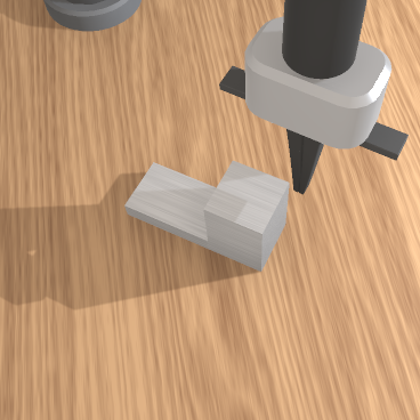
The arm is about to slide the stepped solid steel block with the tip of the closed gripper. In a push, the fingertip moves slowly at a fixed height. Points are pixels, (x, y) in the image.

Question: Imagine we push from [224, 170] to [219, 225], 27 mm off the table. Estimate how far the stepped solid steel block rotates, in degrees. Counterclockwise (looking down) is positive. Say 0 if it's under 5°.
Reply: 0
